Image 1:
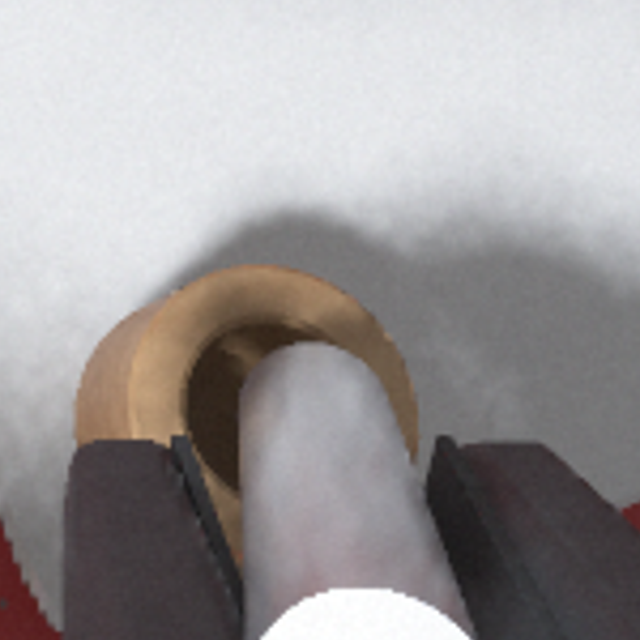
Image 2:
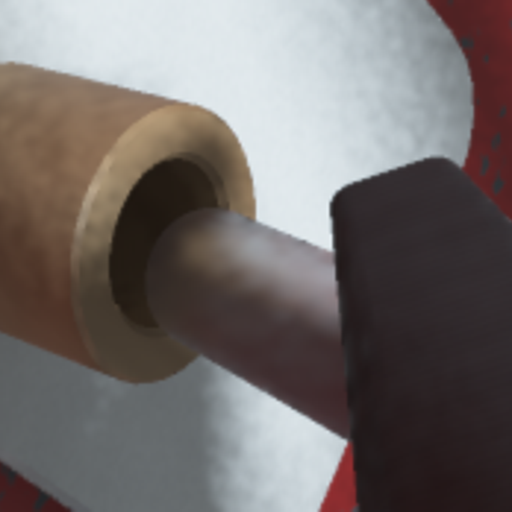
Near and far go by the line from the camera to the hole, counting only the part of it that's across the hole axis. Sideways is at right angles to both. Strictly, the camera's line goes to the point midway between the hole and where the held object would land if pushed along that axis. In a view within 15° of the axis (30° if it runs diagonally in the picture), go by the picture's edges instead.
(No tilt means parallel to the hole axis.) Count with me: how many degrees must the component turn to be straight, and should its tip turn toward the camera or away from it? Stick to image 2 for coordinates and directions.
24 degrees, toward the camera.

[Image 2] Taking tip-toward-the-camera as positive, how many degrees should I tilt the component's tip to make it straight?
24 degrees

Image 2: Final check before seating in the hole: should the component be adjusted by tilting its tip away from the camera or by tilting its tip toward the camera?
It should be adjusted by tilting its tip 24° toward the camera.

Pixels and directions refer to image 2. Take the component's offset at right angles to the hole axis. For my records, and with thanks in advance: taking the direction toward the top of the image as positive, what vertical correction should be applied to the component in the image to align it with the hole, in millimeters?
+1.3 mm

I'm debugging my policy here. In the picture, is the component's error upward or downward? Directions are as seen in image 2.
Downward

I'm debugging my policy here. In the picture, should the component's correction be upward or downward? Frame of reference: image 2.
Upward

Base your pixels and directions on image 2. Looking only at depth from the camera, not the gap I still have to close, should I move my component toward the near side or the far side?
Toward the near side.
